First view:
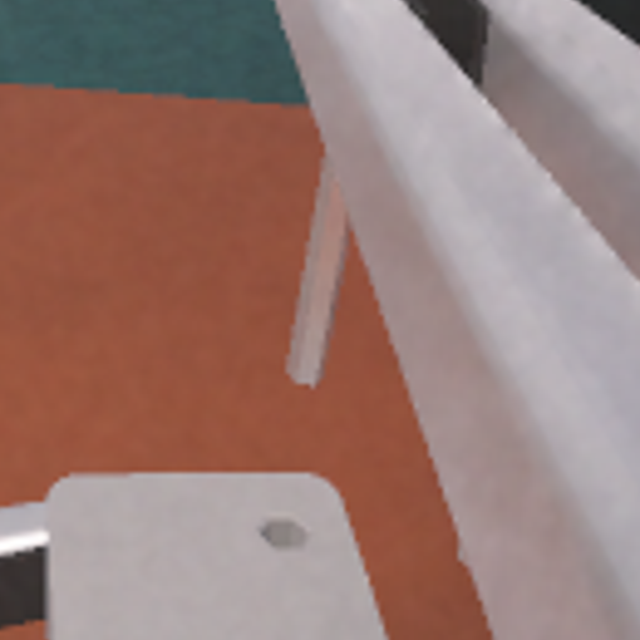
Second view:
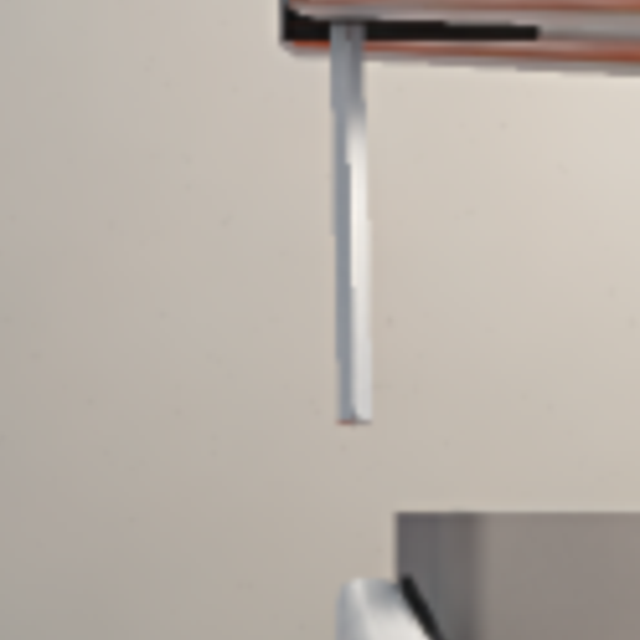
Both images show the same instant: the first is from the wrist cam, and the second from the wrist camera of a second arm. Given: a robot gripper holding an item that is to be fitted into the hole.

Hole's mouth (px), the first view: [284, 530]
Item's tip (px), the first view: [304, 376]
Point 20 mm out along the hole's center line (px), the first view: [298, 347]
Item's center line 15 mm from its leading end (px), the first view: [328, 241]
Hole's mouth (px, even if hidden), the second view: [481, 512]
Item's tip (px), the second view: [354, 423]
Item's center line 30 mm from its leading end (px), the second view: [348, 107]
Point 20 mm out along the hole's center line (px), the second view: [484, 290]
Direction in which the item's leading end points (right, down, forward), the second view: [0.02, 1.00, -0.04]
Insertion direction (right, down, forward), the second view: [0.00, 1.00, 0.06]
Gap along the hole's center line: 8.3 mm
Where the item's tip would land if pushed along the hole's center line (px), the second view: [354, 512]
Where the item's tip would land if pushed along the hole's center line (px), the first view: [298, 445]
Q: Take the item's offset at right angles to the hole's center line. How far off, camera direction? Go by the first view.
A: 11.6 mm too far from the camera.
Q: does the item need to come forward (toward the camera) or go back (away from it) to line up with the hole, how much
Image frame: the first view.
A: forward, 11.6 mm
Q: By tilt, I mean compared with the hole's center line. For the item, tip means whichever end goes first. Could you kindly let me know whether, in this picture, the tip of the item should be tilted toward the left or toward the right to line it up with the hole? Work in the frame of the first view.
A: The tip should be tilted toward the right.
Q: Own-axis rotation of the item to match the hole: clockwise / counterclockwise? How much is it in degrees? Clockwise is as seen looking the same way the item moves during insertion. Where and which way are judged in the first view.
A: Unclear from this view: somewhere between 3° clockwise and 27° counterclockwise. I'd look again from closer, or from another side.
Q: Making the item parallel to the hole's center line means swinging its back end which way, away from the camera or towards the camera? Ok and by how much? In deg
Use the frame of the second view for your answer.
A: Towards, 5°
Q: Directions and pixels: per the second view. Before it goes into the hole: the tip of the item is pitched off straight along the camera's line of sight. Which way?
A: Toward the lens
